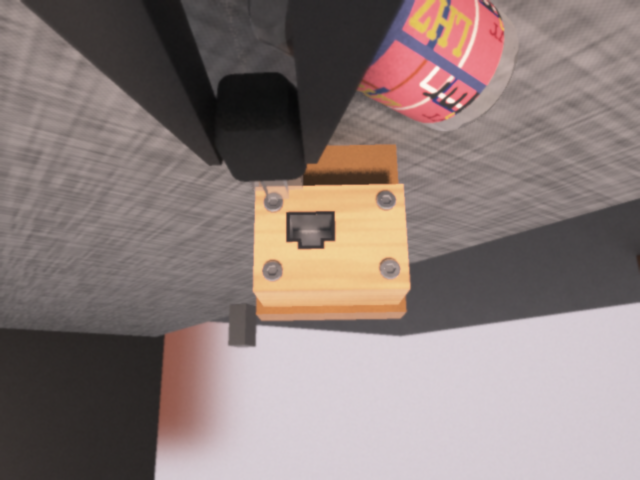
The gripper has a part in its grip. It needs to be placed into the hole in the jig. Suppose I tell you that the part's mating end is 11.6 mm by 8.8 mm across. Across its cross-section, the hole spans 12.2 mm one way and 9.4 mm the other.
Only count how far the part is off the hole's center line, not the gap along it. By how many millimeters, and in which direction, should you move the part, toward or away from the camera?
3.2 mm toward the camera
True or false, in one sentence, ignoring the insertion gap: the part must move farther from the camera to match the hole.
False, it must not move farther from the camera.
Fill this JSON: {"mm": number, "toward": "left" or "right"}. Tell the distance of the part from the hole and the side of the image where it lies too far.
{"mm": 6.2, "toward": "left"}
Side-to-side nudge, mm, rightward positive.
6.2 mm
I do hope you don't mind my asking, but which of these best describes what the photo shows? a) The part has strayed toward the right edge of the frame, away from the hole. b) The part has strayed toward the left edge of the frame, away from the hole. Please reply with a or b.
b
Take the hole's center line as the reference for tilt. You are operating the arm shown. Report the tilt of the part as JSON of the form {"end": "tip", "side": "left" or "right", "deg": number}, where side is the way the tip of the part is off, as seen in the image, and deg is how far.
{"end": "tip", "side": "right", "deg": 3}
